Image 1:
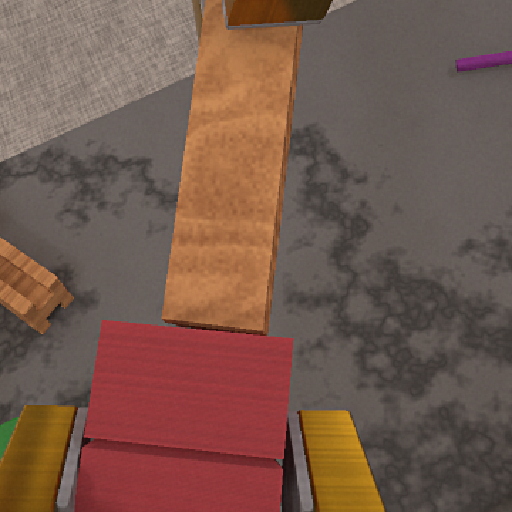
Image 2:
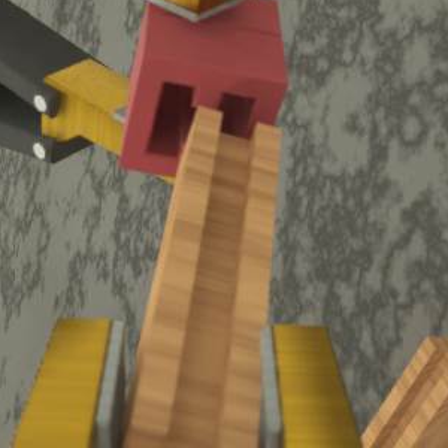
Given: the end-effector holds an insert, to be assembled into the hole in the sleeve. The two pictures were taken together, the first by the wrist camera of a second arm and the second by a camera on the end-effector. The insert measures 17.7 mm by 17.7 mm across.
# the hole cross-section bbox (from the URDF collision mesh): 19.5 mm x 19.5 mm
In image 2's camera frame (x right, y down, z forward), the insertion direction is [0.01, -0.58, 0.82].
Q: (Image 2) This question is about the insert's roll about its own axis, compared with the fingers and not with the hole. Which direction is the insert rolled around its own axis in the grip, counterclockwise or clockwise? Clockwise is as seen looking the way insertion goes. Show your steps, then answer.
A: Across its leading end, its midline runs from x=191, y=136 to x=266, y=157
Square in the fingers, that would run from x=189, y=143 to x=267, y=151
So it's rolled about 13° clockwise
So: clockwise
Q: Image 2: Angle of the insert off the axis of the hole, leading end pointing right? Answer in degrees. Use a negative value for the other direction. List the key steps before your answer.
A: Leading end at x=228, y=147
50 mm back along its center line: x=198, y=340
If it were straight, that would be at x=234, y=342
The difference has a component of 35.5 px left
At about 6.14 px/mm, that's 35.5 / 6.14 = 5.8 mm
Its tail end leans asin(5.8 / 50) = 7° that way, so its leading end points right
So: 7
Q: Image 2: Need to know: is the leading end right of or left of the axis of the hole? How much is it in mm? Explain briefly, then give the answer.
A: Leading end at x=228, y=147, hole at x=200, y=127
Gap along the axis ≈ 3.2 mm
Pushed straight in, it lands at x=228, y=137
Its miss has a component of 28.2 px right
Scale that way ≈ 4.69 px/mm
Offset = 28.2 / 4.69 = 6.0 mm
So: 6.0 mm right
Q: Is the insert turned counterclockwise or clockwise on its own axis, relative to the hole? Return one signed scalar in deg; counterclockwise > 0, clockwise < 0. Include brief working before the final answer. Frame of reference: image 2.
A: Across its leading end, its midline runs from x=191, y=136 to x=266, y=157
Matched to the hole, that would run from x=190, y=137 to x=266, y=157
So it's rolled about 2° clockwise
So: -2
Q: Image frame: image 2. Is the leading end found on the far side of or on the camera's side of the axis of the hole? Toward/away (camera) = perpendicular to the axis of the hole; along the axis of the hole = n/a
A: far side
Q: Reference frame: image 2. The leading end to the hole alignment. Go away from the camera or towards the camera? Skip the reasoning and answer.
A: towards
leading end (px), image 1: x=217, y=330
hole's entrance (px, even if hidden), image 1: x=205, y=342
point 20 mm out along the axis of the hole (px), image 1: x=217, y=231
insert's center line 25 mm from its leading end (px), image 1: x=233, y=196
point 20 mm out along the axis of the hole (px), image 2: x=199, y=191
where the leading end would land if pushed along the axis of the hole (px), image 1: x=215, y=348
